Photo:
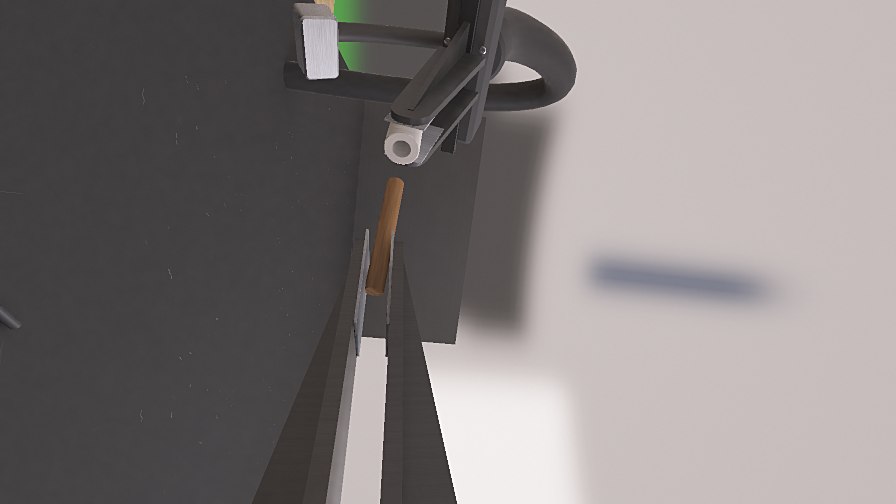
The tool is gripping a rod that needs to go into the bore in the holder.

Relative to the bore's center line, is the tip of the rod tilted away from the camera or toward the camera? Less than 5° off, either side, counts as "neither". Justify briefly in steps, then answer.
If it were straight, the rod would be seen about 35° from end-on
It's seen about 50° from end-on
Its tail end leans 50 - 35 = 15° away from the camera, so its tip points toward the camera
Final answer: toward
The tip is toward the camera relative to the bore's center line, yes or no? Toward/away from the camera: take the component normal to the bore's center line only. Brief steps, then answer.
Tip at (395, 182), bore at (401, 149)
Gap along the axis ≈ 23.0 mm
Pushed straight in, it lands at (401, 156)
Its miss has a component of 7.5 px away from the camera
Scale that way ≈ 1.77 px/mm
Offset = 7.5 / 1.77 = 4.2 mm
Final answer: no
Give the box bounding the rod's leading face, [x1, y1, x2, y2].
[387, 177, 403, 188]
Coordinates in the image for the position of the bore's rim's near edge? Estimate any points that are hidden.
(403, 140)
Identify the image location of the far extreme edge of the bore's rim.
(399, 157)
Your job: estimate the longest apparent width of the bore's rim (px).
19 px
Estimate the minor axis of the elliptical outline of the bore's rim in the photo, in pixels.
17 px
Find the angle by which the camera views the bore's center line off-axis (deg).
30°
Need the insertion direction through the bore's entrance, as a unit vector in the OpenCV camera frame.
[0.02, -0.71, 0.70]
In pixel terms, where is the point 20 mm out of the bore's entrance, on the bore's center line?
(396, 171)
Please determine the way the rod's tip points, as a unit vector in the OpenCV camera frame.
[0.08, -0.86, 0.50]
